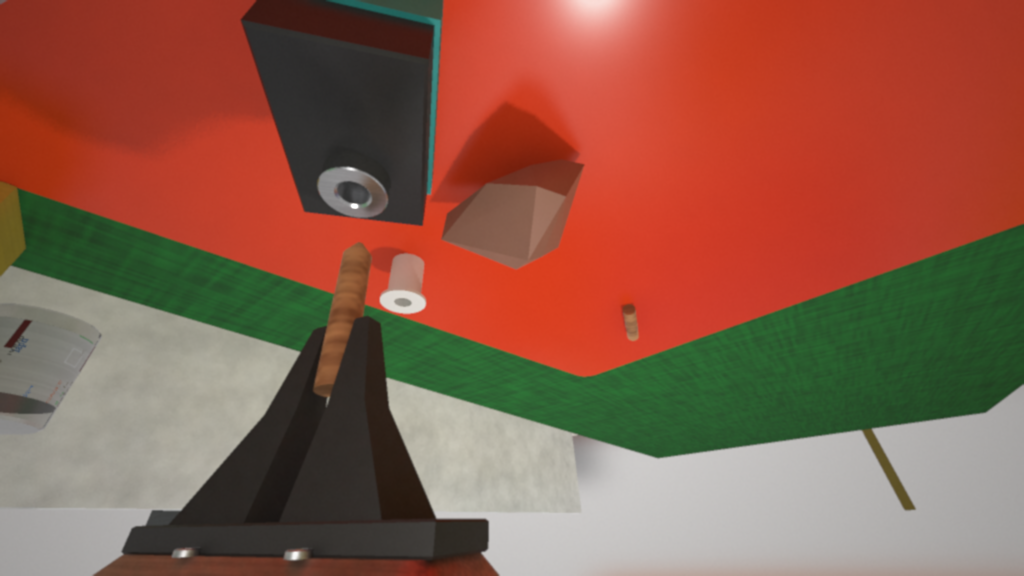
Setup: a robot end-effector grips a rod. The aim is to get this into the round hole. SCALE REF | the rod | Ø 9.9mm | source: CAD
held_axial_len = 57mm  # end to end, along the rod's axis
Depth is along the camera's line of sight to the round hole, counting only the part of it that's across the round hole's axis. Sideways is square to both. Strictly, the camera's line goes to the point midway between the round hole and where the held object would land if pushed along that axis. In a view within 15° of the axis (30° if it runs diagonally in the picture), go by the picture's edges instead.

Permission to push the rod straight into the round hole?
Not yet. Swing the rod's rear end 4° away from the camera, pivoting on its tip. Shift the rod 6.2 mm left and 15.0 mm towards the camera. Then push it straight in.
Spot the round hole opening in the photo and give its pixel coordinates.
[353, 195]
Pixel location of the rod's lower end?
[359, 244]
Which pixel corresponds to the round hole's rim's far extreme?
[350, 205]
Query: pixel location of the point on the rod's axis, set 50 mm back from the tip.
[336, 368]
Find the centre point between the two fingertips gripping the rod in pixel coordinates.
[347, 324]
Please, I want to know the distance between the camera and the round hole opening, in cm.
14.5 cm
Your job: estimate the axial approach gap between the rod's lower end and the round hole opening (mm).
9.0 mm
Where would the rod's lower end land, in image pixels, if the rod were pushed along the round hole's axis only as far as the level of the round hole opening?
[364, 226]
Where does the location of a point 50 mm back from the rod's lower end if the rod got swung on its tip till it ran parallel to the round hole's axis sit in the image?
[328, 372]
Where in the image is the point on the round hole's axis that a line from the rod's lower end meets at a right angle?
[348, 213]
